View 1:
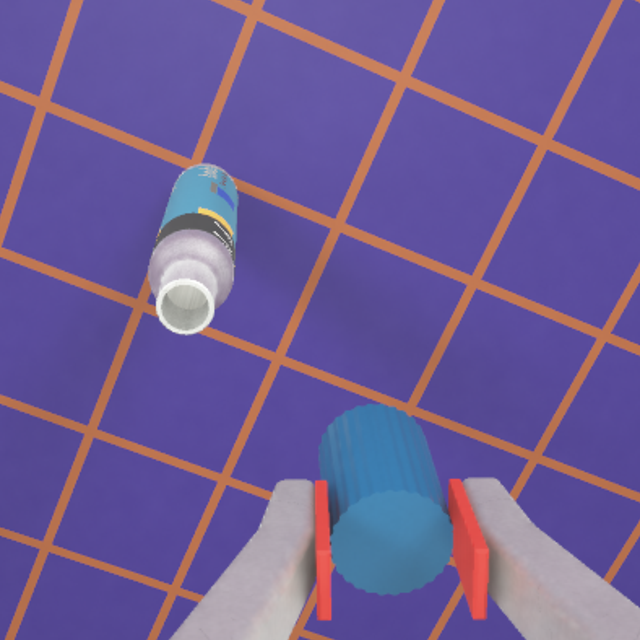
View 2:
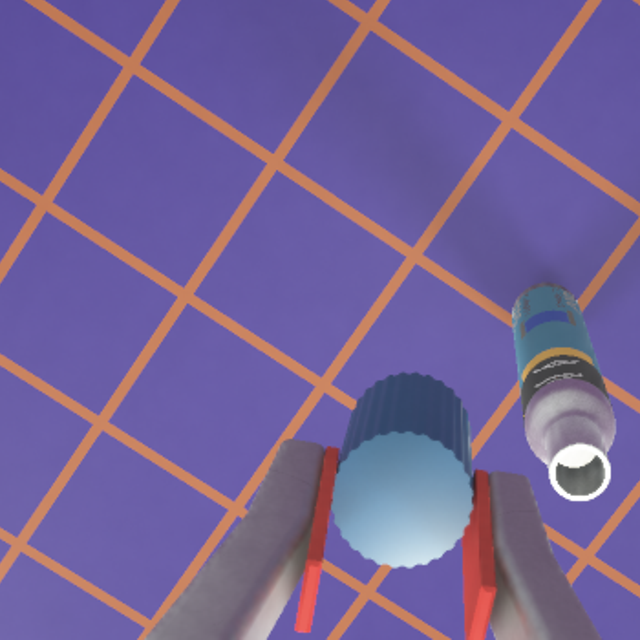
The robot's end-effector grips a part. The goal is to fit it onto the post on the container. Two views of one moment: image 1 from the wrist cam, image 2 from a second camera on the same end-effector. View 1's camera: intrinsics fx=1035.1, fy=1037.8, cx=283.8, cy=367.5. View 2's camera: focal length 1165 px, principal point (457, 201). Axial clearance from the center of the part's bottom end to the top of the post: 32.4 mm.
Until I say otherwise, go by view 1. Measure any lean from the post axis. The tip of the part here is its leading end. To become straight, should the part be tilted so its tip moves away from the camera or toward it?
It should be tilted so its tip moves away from the camera.
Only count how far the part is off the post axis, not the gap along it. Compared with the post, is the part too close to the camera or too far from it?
Too far
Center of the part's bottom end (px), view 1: (372, 452)
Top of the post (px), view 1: (185, 307)
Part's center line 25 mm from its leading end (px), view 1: (390, 537)
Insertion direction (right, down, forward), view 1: [-0.03, -0.37, 0.93]
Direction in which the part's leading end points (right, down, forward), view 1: [-0.03, -0.43, 0.90]
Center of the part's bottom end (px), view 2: (409, 431)
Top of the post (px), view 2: (580, 473)
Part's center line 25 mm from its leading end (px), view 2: (402, 495)
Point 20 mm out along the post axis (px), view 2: (591, 524)
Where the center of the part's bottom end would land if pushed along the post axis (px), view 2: (419, 360)
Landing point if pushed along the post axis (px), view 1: (354, 378)
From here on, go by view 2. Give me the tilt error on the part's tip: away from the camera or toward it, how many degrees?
Away from the camera, 3°
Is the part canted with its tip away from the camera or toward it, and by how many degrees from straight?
Tip away from the camera, 3°
